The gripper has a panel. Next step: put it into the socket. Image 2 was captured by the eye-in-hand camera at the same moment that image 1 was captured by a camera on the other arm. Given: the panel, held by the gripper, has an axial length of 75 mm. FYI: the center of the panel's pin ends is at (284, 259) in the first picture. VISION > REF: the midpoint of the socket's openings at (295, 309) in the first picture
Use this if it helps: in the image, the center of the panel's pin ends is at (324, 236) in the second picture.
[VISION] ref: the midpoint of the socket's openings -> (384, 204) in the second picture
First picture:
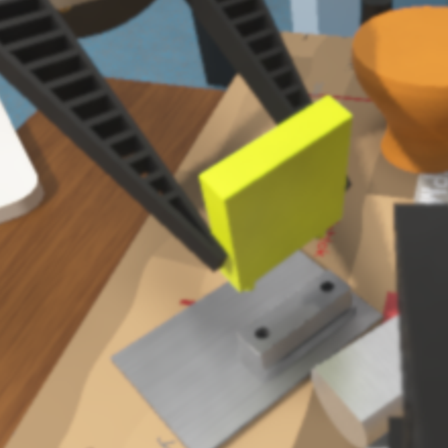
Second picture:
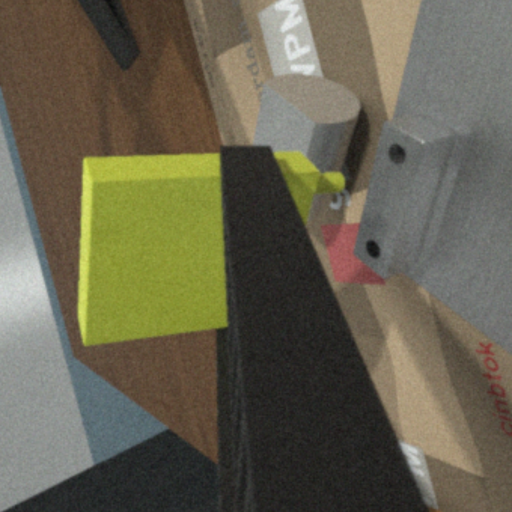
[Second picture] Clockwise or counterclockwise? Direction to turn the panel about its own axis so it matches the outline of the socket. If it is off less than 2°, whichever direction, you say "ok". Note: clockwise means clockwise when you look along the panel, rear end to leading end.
ok
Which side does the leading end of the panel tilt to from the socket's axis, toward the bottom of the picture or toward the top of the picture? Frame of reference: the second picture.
Down
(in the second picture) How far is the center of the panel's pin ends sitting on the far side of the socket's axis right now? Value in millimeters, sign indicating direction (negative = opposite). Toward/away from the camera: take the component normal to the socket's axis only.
-2.4
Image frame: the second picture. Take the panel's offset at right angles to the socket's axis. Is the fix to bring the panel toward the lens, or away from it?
Away from the lens, 2.4 mm.
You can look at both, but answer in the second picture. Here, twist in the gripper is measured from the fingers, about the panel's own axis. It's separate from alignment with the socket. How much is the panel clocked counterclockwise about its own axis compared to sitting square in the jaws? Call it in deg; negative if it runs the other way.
+1
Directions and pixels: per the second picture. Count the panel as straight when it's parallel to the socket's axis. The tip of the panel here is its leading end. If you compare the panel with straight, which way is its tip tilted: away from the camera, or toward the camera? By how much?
Toward the camera, 6 degrees
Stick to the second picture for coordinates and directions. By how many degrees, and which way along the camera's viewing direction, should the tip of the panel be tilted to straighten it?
6° away from the camera
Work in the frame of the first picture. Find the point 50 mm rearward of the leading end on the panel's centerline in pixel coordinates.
(281, 189)
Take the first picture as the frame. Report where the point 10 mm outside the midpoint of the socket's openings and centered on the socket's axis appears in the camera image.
(293, 295)
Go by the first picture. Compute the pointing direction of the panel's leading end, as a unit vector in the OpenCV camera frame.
[-0.09, 0.49, 0.86]
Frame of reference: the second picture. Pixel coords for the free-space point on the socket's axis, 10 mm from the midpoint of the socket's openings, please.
(363, 212)
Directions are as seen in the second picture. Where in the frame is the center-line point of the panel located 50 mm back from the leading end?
(171, 249)
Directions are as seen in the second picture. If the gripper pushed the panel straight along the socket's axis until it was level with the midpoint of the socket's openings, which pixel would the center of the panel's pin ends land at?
(392, 210)
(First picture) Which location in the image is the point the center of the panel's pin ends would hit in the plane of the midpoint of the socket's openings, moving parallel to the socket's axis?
(291, 304)
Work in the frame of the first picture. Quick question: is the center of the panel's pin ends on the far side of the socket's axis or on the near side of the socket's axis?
Far side
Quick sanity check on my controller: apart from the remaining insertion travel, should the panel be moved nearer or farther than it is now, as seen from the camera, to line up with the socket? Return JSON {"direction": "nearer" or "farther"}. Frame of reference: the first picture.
{"direction": "nearer"}
